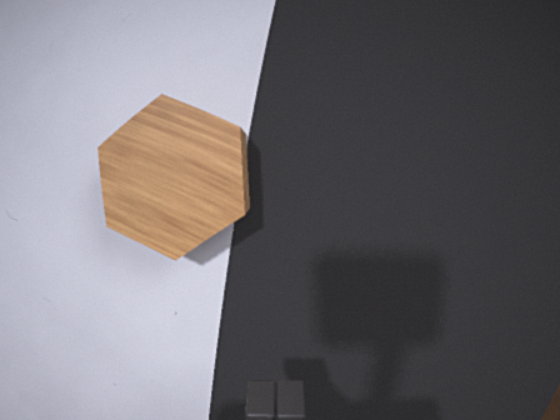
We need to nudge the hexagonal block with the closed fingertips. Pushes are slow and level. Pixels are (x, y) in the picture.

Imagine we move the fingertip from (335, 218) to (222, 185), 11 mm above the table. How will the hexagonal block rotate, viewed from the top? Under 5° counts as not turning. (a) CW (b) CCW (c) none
c
